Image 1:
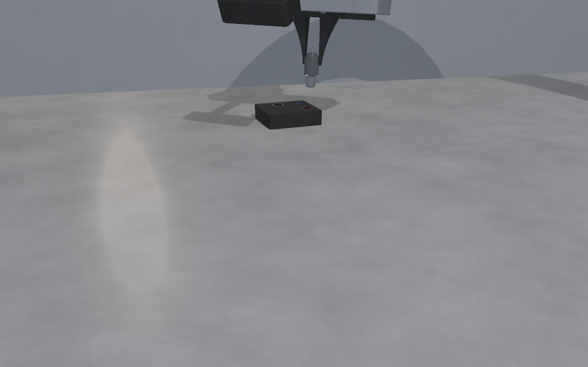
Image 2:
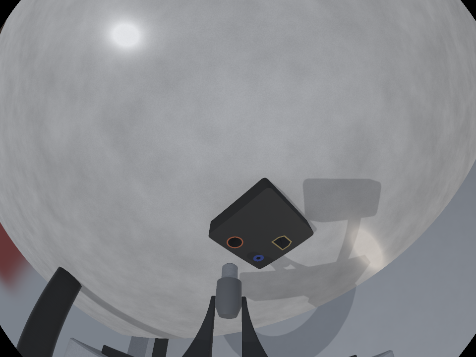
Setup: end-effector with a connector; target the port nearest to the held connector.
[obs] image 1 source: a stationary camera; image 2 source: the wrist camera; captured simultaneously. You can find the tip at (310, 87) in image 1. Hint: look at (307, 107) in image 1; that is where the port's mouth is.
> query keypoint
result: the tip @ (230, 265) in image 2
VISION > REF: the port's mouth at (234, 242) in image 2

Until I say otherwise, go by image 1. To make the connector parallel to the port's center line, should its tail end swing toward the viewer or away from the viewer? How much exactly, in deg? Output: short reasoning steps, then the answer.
If it were straight, the connector would be seen about 80° from end-on
It's seen about 82° from end-on
Its tail end leans 82 - 80 = 2° away from the viewer, so its tip points toward the viewer
Answer: Toward, 2°

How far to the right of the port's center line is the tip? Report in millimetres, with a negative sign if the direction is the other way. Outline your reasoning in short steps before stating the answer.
Tip at (310, 87), port at (307, 107)
Gap along the axis ≈ 23.8 mm
Pushed straight in, it lands at (310, 108)
Its miss has a component of 3.0 px to the right
Scale that way ≈ 0.88 px/mm
Offset = 3.0 / 0.88 = 3.4 mm
Answer: 3.4

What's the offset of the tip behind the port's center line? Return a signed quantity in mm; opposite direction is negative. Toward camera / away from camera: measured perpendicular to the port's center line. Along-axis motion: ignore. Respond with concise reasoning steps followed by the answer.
Image 1: tip at (310, 87), port at (307, 107)
Image 2: tip at (230, 265), port at (234, 242)
Let g be the gap along the axis, d the offset away from image 1's camera, and s the offset to the right in image 1
s ≈ 3.4 mm
In image 1 it looks 23.0 mm out along the axis: 0.98 g + 0.2 d = 23.0
In image 2 it looks 16.8 mm out along the axis: 0.71 g + 0.65 d + 0.28 s = 16.8
Solving: g = 23.8 mm, d = -1.6 mm
Answer: -1.6

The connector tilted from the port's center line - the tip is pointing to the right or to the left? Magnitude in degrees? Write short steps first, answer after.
Tip at (310, 87)
30 mm back along its center line: (311, 59)
If it were straight, that would be at (310, 59)
The difference has a component of 1.7 px to the right
At about 0.91 px/mm, that's 1.7 / 0.91 = 1.9 mm
Its tail end leans asin(1.9 / 30) = 4° that way, so its tip points to the left
Answer: Left, 4°
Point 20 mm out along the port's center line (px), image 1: (307, 90)
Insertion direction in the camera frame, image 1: [0.01, 0.94, 0.34]
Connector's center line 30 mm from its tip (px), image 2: (228, 305)
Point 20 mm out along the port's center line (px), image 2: (235, 261)
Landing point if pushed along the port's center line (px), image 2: (230, 242)

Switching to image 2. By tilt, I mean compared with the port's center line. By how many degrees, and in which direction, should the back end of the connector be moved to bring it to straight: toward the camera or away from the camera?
3°, toward the camera
